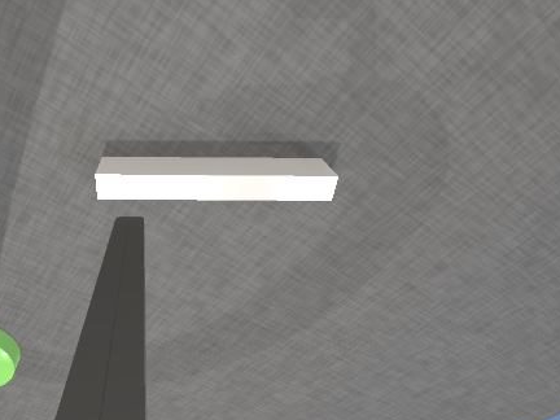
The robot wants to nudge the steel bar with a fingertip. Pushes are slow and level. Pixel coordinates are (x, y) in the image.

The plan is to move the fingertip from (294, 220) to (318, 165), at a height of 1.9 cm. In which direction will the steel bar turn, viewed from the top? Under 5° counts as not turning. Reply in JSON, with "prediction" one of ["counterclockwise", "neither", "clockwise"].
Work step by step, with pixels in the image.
In the image, it goes mostly up.
The center of mass is at (212, 178).
The push's line passes right of the center of mass.
Pushing up, right of the center of mass, turns it counterclockwise.
Answer: {"prediction": "counterclockwise"}
